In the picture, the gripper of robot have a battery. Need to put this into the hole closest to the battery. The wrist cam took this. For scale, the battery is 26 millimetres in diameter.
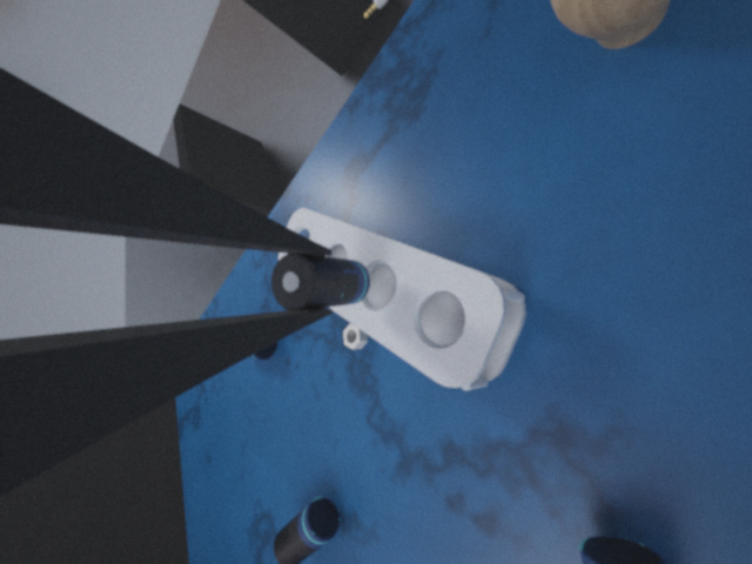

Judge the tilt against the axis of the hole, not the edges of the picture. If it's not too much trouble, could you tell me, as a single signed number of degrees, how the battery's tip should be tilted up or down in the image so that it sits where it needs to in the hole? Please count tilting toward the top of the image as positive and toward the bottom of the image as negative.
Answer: -5°
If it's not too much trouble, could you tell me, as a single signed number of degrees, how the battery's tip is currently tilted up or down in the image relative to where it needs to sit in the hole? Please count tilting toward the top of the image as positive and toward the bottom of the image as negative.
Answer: +5°
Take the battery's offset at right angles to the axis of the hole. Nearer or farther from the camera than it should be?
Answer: farther
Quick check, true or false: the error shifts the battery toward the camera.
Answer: False
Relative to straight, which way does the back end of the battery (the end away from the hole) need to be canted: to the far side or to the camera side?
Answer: Far side
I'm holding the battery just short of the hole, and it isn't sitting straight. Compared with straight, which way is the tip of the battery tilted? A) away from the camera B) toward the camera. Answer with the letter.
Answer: A
